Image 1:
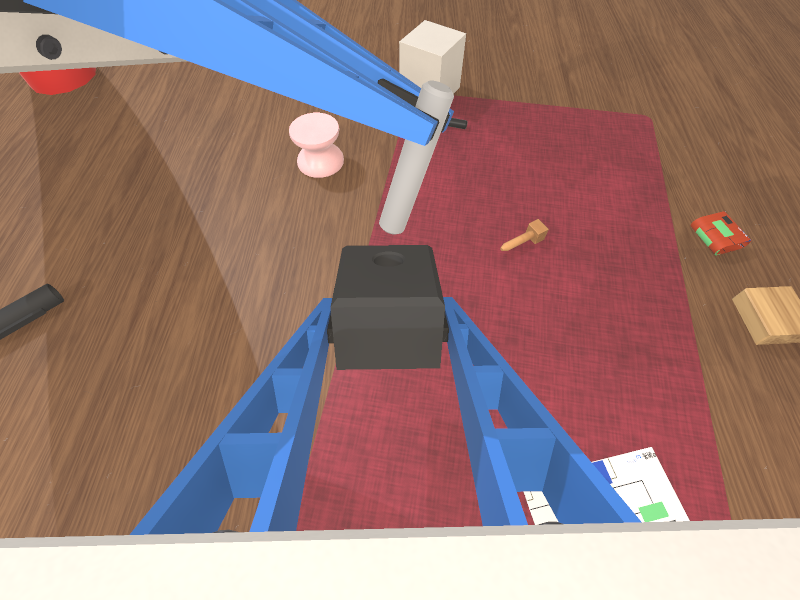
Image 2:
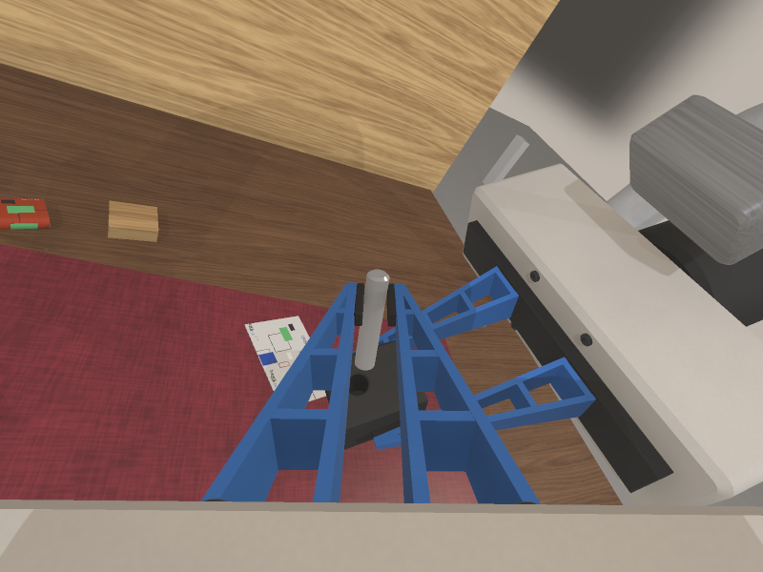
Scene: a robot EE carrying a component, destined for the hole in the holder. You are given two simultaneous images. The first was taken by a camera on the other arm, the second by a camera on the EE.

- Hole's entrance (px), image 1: (388, 258)
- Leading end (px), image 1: (390, 228)
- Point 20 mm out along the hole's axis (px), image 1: (388, 191)
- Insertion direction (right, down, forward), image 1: [-0.01, 0.85, 0.53]
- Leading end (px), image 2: (364, 365)
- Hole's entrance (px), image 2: (356, 383)
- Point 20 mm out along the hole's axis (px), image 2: (355, 357)
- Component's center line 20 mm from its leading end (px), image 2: (371, 319)
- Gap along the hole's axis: 11 mm
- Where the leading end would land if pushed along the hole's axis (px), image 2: (364, 379)
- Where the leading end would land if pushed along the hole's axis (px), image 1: (391, 264)

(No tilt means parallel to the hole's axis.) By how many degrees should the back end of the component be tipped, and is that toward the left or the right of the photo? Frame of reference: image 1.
16°, toward the left.

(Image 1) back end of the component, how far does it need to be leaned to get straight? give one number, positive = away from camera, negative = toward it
+14°

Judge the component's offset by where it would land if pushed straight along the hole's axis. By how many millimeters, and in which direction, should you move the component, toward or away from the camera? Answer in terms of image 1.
3 mm away from the camera

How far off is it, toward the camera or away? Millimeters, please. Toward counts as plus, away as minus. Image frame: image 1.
+3 mm

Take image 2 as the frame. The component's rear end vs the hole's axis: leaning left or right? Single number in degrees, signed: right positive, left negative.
8

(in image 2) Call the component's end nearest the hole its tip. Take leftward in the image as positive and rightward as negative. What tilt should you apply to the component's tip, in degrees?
-8°

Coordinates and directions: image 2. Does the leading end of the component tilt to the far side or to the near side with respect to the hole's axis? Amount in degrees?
Near side, 19°

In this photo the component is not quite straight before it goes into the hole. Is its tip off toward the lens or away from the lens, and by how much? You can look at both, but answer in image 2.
Toward the lens, 19°
